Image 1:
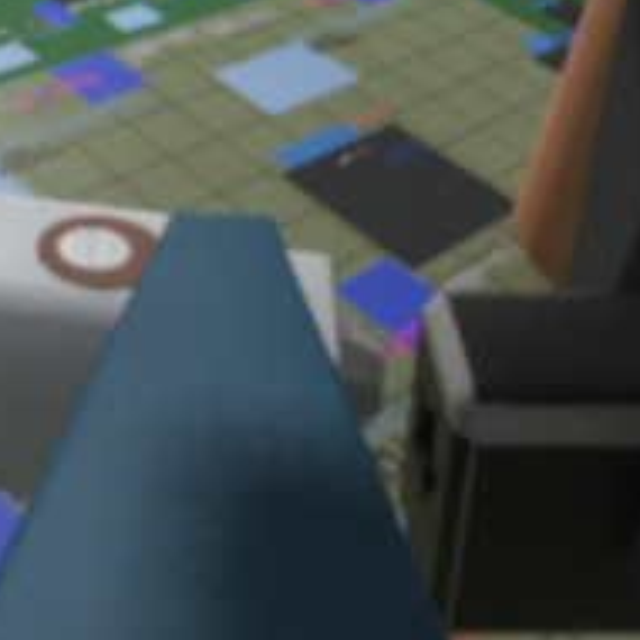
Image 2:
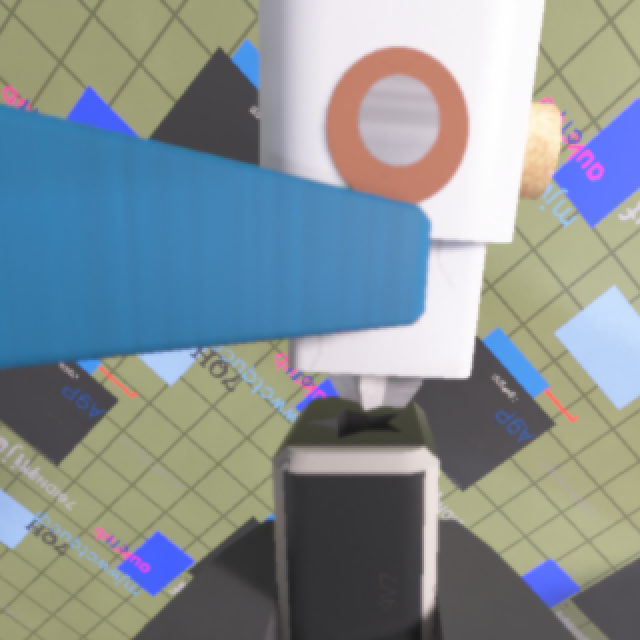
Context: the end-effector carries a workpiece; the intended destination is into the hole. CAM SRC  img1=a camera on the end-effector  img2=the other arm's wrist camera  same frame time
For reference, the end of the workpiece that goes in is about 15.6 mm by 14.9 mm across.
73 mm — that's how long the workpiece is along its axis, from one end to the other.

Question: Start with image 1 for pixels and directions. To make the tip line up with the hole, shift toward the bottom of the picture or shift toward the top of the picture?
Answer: Down
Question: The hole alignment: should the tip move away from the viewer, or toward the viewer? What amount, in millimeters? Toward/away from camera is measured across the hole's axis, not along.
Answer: 3 mm away
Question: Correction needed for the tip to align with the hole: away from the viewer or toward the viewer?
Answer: Away
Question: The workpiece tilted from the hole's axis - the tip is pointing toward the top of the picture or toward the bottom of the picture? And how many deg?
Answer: 6° down
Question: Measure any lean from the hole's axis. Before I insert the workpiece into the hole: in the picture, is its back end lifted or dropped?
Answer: Lifted
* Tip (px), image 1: (377, 384)
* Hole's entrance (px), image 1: (425, 447)
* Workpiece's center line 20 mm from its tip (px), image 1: (218, 364)
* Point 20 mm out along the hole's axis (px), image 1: (266, 446)
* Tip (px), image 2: (374, 399)
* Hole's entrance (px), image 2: (359, 422)
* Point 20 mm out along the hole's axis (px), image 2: (357, 308)
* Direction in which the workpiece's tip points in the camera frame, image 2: [-0.06, 0.95, 0.30]
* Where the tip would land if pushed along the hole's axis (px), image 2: (374, 436)
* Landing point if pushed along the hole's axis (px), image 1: (427, 384)
